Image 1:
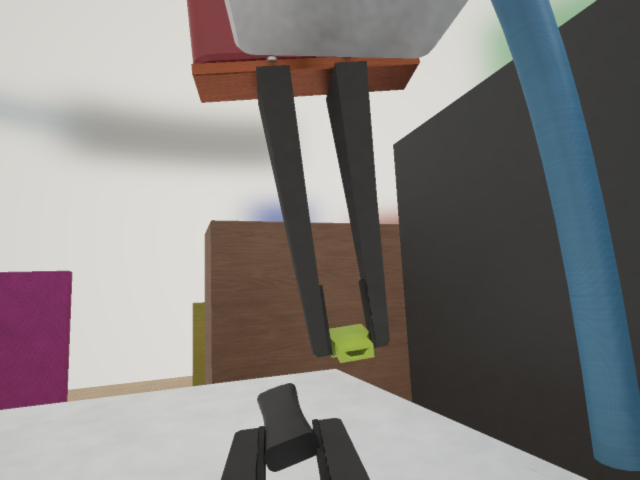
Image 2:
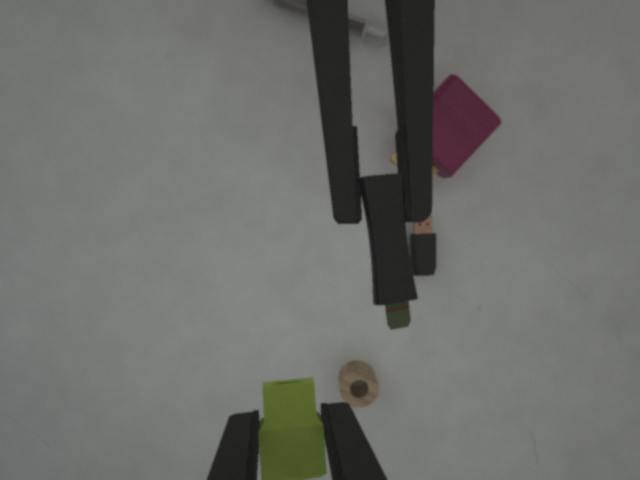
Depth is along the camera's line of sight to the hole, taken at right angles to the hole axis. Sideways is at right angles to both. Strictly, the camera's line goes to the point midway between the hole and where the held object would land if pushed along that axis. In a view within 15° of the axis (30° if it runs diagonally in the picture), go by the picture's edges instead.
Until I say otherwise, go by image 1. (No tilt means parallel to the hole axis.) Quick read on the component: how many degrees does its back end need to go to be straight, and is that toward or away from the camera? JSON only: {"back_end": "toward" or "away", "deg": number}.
{"back_end": "away", "deg": 4.1}
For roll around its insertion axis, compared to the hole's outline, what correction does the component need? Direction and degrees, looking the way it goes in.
Clockwise 8.8°
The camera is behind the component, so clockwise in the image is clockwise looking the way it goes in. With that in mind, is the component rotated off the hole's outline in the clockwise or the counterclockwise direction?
It's rotated off in the counterclockwise direction.
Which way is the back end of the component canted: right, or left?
It's canted right.
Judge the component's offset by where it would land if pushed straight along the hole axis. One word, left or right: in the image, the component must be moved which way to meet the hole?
right
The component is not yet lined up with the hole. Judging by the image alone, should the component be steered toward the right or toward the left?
Toward the right
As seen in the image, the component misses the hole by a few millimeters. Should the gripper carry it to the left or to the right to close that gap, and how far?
To the right, 32.4 mm
